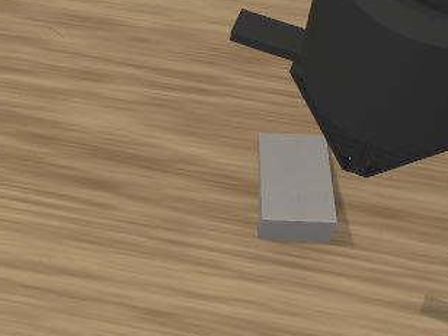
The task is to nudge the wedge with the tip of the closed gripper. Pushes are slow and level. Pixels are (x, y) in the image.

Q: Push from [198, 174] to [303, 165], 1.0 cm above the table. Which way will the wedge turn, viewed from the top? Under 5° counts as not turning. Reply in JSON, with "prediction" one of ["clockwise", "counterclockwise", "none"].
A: {"prediction": "clockwise"}
